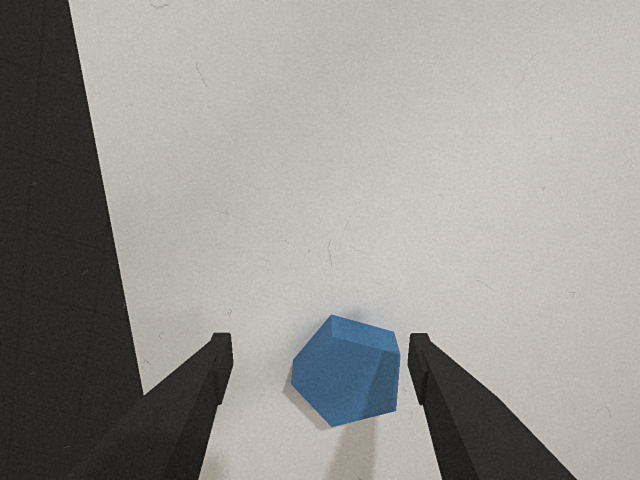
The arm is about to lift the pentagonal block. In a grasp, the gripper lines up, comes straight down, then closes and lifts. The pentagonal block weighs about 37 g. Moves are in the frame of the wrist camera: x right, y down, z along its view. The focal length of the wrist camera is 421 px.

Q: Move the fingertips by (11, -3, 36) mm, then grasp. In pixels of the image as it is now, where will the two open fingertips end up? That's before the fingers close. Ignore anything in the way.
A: (269, 323) and (415, 323)

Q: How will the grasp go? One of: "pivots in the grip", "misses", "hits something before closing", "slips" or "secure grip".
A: slips

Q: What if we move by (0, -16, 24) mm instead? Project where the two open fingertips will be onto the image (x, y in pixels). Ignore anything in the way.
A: (243, 302) and (397, 302)

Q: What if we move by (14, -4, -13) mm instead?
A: (262, 347) and (452, 348)
